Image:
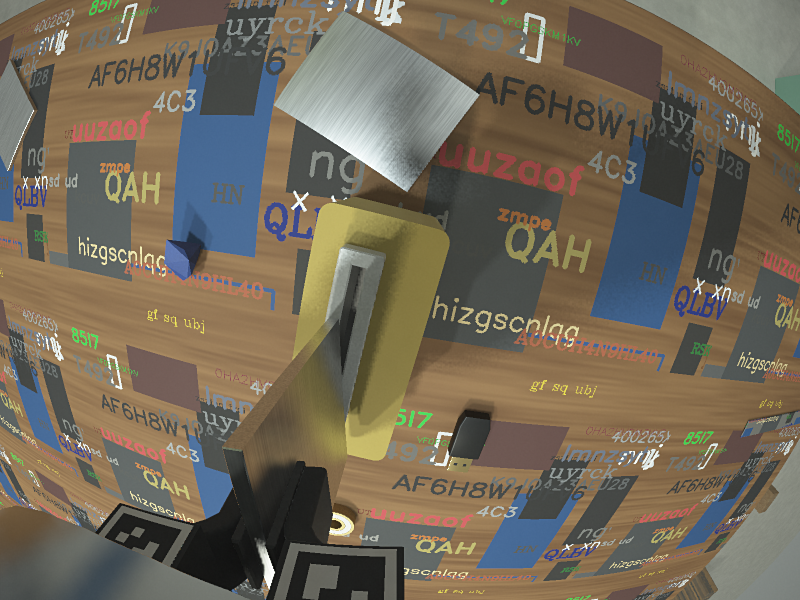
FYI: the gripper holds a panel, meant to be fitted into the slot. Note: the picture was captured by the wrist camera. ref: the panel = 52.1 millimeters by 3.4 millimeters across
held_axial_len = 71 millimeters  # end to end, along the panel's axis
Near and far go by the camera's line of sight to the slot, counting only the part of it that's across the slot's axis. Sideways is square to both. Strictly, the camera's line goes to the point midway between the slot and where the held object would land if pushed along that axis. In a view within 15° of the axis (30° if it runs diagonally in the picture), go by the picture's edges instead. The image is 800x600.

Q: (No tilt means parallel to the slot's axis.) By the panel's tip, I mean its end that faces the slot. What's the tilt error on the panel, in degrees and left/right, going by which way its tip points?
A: 2° right
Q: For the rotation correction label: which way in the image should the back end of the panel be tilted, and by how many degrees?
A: Right, 2°
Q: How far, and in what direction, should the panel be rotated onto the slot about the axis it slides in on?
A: 15 degrees clockwise
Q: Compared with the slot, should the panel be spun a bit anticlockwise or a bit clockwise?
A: clockwise
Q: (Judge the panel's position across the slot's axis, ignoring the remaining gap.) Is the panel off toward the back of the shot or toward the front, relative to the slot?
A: Toward the back
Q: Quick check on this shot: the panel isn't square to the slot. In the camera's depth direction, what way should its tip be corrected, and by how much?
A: Toward the camera, 5°
